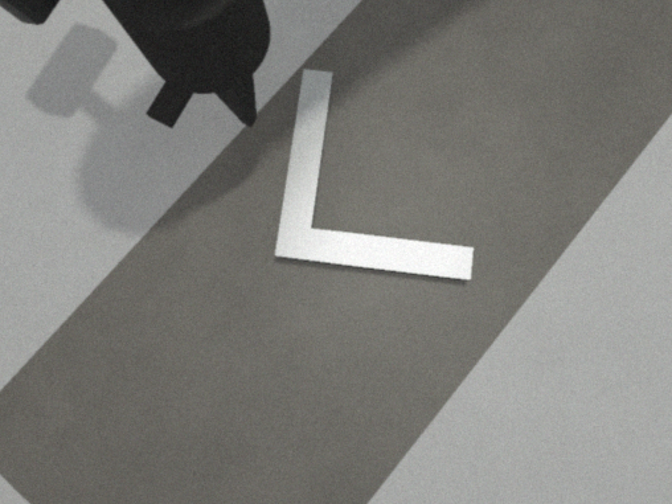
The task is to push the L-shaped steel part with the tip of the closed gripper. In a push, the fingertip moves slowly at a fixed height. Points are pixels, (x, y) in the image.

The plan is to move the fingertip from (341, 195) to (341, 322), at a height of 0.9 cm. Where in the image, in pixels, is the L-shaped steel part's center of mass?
(342, 204)

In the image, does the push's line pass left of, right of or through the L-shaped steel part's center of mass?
Through it

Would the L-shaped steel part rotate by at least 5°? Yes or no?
No
